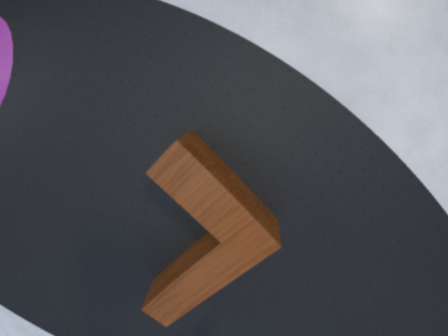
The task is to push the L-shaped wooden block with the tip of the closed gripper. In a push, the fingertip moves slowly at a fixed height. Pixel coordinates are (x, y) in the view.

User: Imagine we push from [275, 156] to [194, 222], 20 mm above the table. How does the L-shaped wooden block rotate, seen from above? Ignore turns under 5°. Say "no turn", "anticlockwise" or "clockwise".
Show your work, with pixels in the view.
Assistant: In the view, it goes mostly left.
The center of mass is at [204, 240]. Projected to the push's height, it's at [203, 245].
The push's line passes above the center of mass.
Pushing left, above the center of mass, turns it counterclockwise.
Answer: anticlockwise
